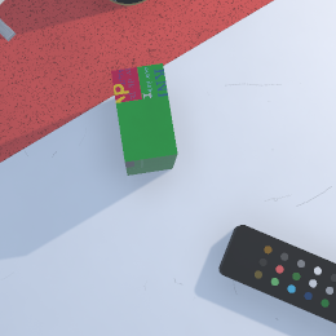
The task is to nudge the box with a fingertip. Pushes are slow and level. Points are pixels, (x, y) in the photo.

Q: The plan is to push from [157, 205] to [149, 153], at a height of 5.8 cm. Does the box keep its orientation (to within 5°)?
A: Yes
